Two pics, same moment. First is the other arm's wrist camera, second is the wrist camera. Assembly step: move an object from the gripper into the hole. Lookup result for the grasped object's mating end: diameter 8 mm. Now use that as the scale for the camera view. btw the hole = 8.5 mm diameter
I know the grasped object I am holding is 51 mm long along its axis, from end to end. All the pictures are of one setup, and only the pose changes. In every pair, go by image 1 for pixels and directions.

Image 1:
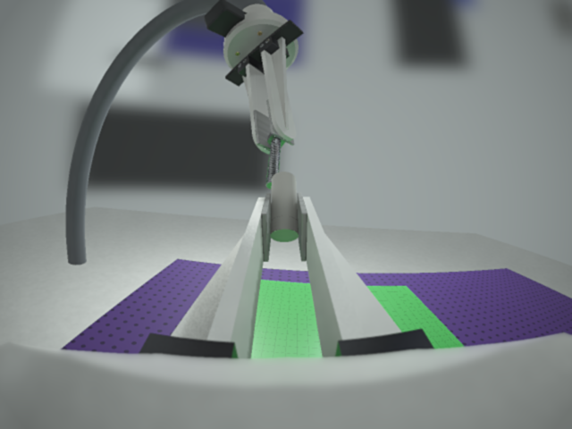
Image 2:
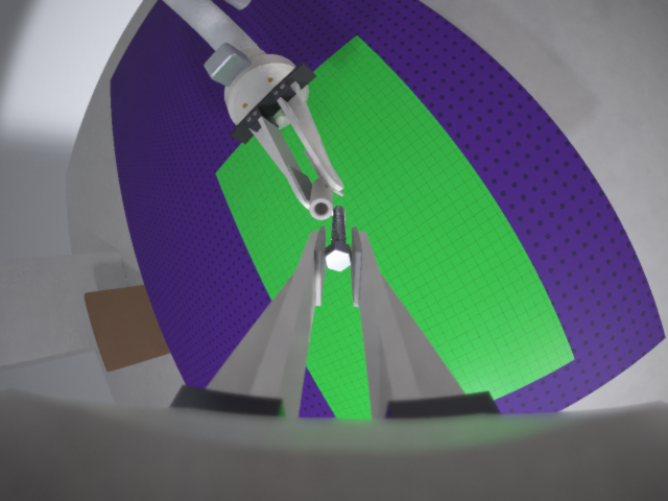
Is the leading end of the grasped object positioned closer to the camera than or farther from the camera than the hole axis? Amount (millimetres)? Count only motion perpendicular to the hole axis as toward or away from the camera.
8.0 mm farther
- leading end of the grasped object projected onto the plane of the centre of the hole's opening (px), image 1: [271, 187]

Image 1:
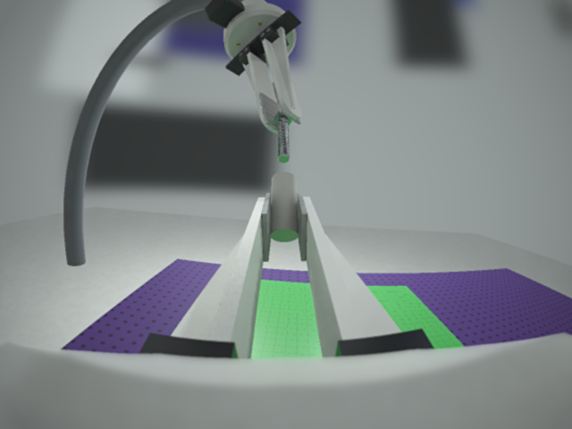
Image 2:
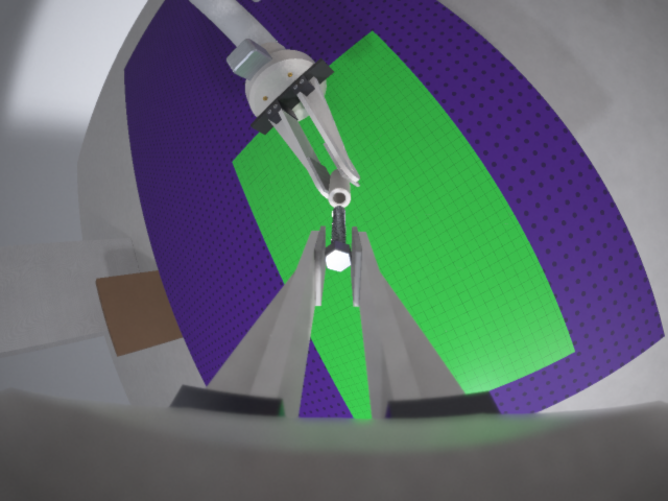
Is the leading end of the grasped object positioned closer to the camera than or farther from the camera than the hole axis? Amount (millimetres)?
0.0 mm
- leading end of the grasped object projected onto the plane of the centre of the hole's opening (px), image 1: [283, 179]

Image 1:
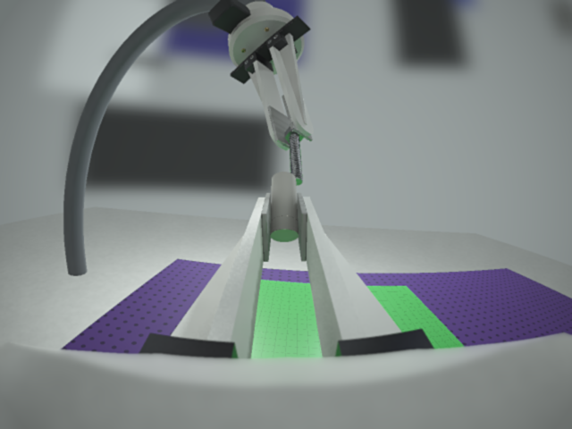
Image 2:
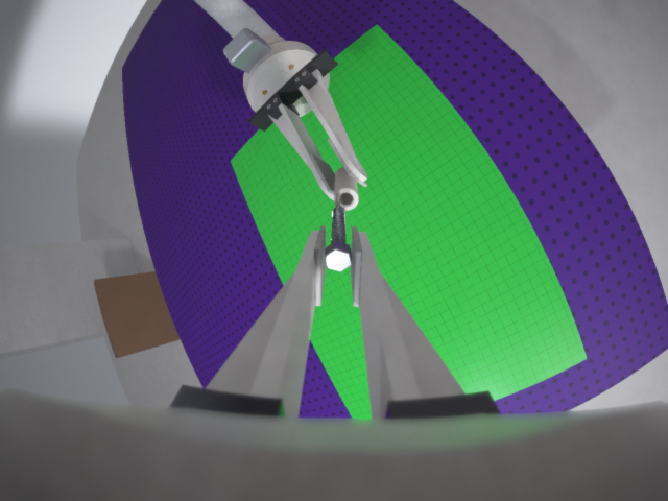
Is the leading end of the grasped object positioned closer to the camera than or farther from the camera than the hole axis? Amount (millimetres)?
3.2 mm farther
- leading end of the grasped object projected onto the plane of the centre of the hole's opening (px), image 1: [296, 182]

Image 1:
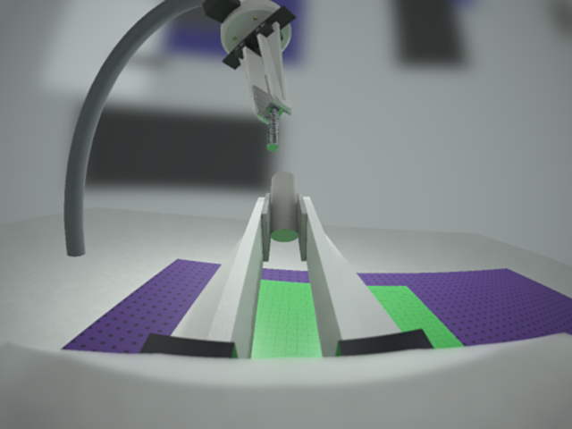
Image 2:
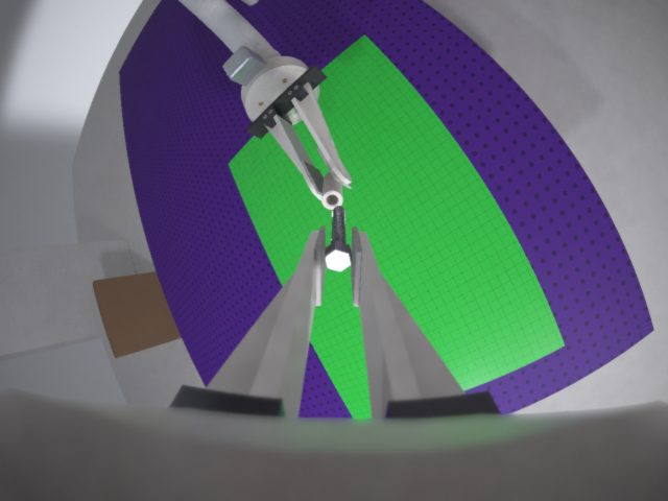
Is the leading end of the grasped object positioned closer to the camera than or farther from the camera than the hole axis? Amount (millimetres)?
1.4 mm closer
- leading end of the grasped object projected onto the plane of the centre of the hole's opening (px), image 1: [271, 177]
